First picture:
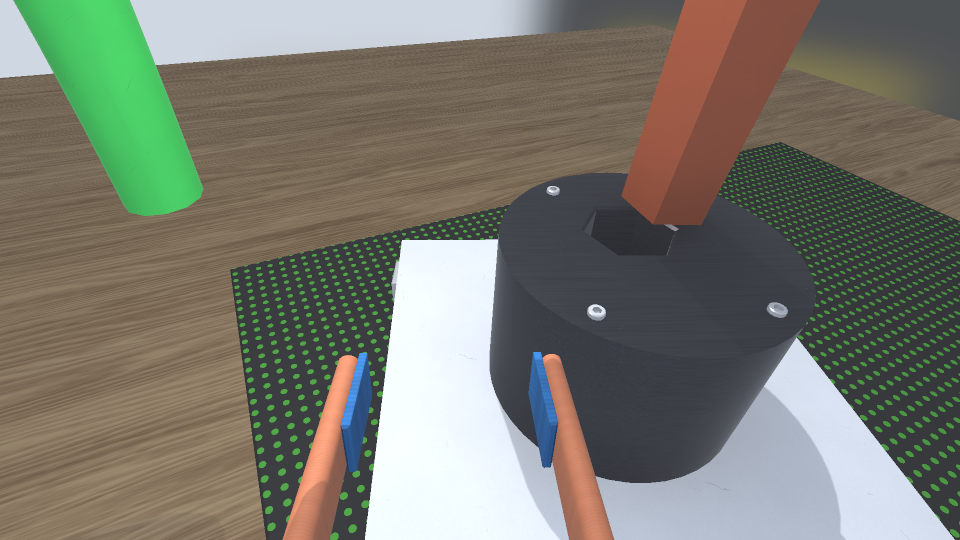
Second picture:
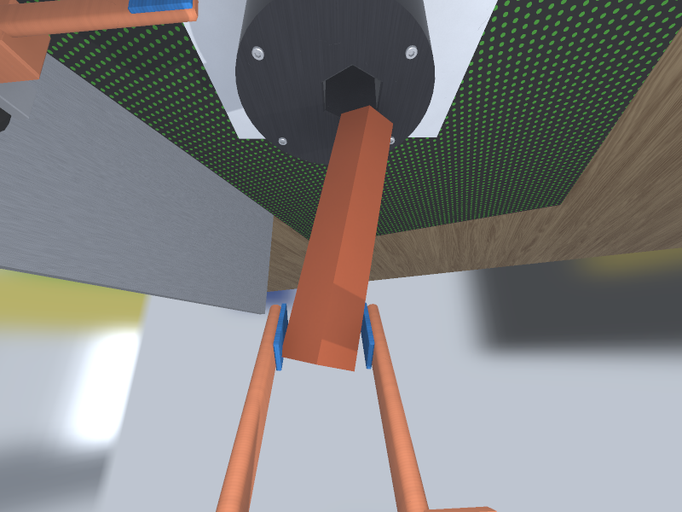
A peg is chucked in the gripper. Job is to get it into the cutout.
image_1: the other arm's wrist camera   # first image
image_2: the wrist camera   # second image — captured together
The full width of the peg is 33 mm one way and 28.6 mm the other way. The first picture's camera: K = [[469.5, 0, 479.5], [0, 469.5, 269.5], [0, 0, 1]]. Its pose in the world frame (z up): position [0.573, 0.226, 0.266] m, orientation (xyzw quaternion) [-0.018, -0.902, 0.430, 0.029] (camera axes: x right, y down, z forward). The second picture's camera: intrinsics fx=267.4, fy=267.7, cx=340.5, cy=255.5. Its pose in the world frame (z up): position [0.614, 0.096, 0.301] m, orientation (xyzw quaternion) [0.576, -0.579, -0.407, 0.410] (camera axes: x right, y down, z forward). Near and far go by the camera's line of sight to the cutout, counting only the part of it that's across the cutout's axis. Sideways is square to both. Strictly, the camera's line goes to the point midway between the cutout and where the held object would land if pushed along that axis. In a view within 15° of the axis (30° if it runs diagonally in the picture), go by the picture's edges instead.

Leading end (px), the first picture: (666, 196)
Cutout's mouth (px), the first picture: (630, 229)
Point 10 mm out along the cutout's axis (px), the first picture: (637, 204)
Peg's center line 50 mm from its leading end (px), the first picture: (724, 61)
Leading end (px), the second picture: (365, 130)
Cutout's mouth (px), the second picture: (351, 98)
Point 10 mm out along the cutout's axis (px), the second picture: (351, 112)
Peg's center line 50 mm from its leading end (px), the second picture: (349, 204)
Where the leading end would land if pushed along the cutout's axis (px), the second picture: (364, 119)
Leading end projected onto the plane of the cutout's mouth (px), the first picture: (660, 216)
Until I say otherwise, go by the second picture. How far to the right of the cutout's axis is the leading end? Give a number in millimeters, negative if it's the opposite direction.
6.8
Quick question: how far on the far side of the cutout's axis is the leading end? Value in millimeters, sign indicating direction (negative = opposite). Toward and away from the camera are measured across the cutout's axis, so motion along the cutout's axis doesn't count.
14.6
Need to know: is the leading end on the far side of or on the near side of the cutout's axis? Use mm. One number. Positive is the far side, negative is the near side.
14.6
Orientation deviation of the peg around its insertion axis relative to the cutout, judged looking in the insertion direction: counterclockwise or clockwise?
clockwise
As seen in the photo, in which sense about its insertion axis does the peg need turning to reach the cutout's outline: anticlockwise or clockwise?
anticlockwise
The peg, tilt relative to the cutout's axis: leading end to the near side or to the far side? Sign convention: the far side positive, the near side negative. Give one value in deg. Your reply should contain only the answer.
3
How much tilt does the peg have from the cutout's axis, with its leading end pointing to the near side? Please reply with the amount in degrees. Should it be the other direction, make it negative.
-3
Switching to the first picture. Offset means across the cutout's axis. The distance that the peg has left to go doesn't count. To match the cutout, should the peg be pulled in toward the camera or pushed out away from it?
Pulled in
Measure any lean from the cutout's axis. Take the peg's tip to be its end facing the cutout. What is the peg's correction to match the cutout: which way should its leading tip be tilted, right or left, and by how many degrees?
Right, 4 degrees
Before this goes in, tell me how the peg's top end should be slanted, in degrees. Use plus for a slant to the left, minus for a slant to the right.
+4°
